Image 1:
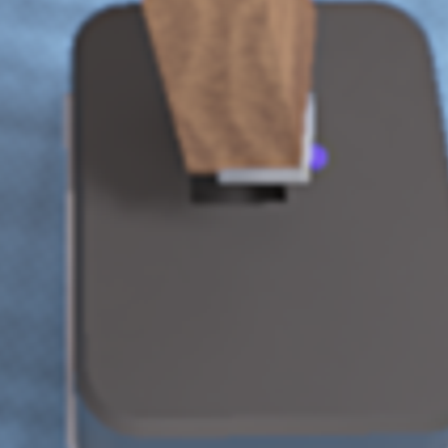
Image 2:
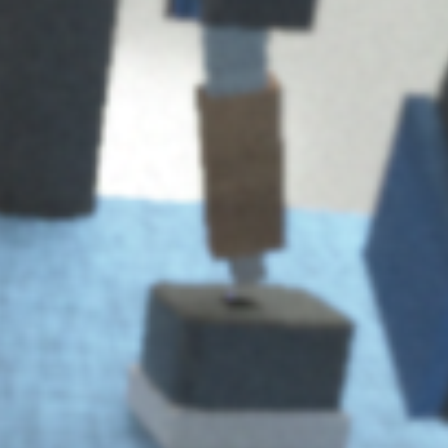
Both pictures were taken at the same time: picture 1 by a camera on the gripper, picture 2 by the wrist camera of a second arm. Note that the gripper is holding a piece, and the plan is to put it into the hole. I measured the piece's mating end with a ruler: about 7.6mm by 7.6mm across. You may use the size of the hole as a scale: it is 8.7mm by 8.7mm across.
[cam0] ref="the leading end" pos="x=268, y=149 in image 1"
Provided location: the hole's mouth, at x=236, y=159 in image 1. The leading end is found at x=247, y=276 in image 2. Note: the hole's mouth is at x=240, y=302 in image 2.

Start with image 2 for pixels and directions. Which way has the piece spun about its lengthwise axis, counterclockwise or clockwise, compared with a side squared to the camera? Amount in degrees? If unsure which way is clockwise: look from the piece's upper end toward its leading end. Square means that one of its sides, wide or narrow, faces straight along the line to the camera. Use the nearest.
Can't tell exactly from this view: somewhere between 2° clockwise and 58° counterclockwise. A closer look or another angle would help.
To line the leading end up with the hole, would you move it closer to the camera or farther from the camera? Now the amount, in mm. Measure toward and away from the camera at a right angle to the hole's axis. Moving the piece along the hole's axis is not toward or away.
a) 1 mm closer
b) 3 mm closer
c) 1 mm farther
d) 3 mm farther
b
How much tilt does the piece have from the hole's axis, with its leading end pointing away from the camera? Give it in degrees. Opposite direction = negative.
+18
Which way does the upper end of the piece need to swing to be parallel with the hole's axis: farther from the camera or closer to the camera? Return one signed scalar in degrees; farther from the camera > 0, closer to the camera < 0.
+18
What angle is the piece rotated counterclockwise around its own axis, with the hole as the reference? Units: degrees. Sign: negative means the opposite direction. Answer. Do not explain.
-9
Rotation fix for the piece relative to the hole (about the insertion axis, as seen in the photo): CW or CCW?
CCW
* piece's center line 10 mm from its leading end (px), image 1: x=250, y=70
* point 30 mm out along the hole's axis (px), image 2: x=260, y=168
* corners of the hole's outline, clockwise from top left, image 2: x=215, y=297, x=251, y=298, x=265, y=308, x=228, y=307
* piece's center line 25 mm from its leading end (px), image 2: x=241, y=174
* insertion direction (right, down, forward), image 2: [-0.08, 0.93, 0.35]
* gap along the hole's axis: 6 mm
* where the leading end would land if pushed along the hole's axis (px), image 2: x=243, y=300
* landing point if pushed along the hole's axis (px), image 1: x=263, y=176
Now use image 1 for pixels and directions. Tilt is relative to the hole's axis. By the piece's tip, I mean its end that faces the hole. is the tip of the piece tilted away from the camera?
no
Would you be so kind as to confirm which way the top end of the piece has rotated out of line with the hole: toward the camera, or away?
Away
